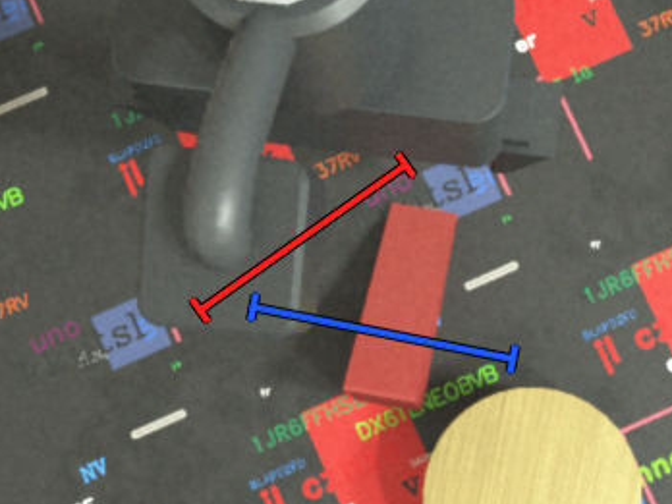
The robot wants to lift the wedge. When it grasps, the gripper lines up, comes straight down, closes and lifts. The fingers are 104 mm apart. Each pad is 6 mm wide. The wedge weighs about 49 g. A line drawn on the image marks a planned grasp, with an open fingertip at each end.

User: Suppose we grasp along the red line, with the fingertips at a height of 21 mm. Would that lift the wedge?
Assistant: No.
